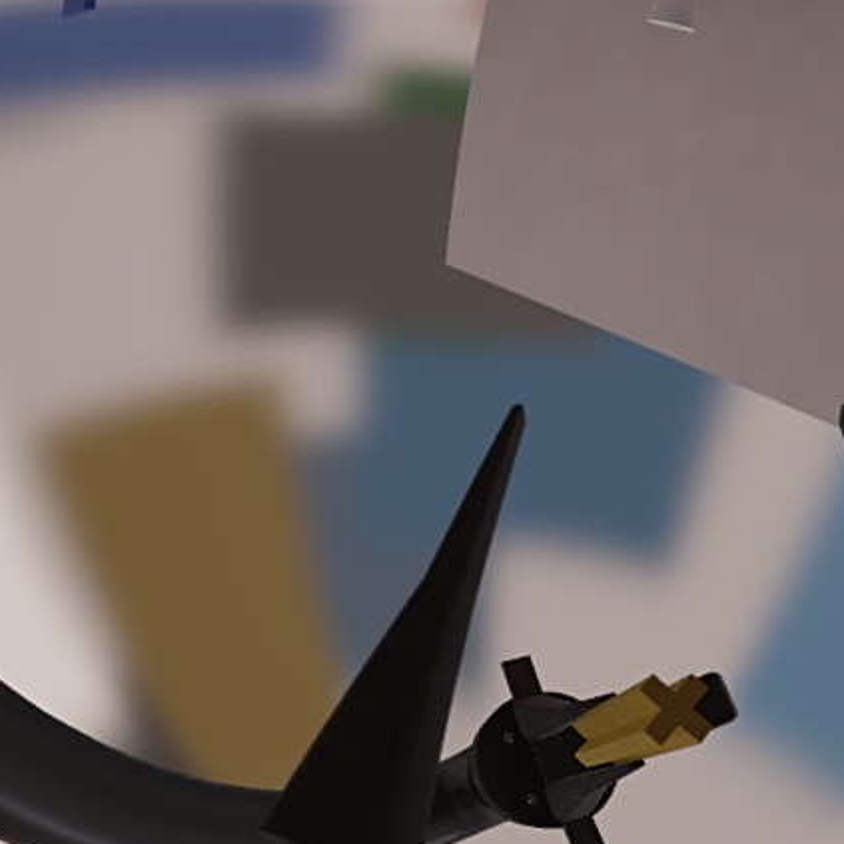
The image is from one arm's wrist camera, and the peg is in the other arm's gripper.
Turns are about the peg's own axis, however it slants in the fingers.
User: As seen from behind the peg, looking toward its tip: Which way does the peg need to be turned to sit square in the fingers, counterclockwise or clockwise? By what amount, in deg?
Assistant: Counterclockwise, 27.2 degrees
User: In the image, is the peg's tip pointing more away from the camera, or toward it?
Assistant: Toward
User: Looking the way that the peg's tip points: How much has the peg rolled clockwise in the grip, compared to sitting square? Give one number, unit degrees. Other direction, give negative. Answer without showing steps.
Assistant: 27.2
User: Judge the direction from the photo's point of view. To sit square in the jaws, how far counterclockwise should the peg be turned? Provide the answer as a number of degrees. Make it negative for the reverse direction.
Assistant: -27.2
